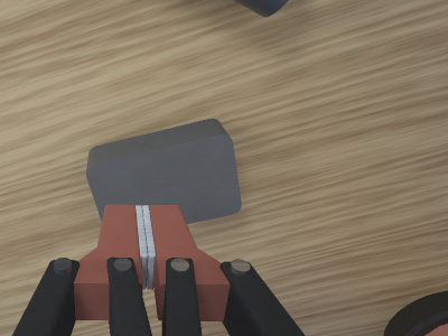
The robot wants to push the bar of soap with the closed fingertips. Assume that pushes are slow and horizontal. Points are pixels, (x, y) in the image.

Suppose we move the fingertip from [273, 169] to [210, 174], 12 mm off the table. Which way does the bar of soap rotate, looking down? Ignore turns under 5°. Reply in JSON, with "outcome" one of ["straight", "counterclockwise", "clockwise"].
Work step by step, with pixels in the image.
In the image, it goes mostly left.
The center of mass is at [162, 179].
The push's line passes through the center of mass.
Pushing left, through the center of mass, slides it with almost no turn.
Answer: {"outcome": "straight"}
